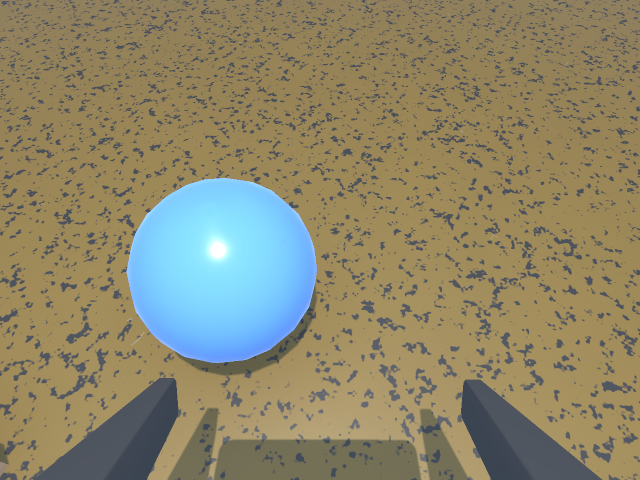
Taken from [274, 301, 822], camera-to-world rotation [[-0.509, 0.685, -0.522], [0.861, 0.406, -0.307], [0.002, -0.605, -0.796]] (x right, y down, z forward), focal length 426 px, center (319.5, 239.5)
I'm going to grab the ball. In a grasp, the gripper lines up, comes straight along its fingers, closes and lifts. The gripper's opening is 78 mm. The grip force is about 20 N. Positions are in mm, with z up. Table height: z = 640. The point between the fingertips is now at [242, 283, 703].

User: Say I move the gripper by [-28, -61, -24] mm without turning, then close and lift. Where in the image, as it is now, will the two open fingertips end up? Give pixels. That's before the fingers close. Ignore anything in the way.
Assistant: [125, 272] and [321, 273]

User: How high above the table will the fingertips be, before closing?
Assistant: 40 mm

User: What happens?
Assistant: It's held firmly, and lifts cleanly.

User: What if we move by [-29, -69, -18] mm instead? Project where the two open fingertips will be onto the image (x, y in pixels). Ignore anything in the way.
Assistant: [107, 253] and [305, 254]

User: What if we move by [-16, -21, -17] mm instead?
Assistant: [176, 339] and [405, 340]
